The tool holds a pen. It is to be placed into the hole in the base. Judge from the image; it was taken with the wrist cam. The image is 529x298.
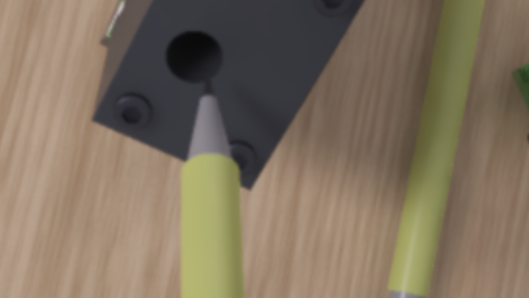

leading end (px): [208, 79]
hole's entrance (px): [194, 57]
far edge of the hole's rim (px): [192, 83]
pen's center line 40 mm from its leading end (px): [212, 266]
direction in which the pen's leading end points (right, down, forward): [-0.04, -0.74, 0.67]
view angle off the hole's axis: 24.6°

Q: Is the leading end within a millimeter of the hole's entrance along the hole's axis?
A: no
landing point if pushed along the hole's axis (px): [208, 66]
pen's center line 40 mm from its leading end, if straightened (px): [201, 203]

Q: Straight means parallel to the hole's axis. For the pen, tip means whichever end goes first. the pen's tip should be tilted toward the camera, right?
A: no

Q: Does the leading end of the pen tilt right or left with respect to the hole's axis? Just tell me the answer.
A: left

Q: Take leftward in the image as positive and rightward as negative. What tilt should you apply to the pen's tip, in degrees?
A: -3.2°

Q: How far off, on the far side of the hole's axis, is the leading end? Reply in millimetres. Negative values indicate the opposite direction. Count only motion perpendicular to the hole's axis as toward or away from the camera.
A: 1.6

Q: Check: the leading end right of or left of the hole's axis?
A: right

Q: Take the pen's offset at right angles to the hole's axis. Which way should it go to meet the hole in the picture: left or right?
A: Left
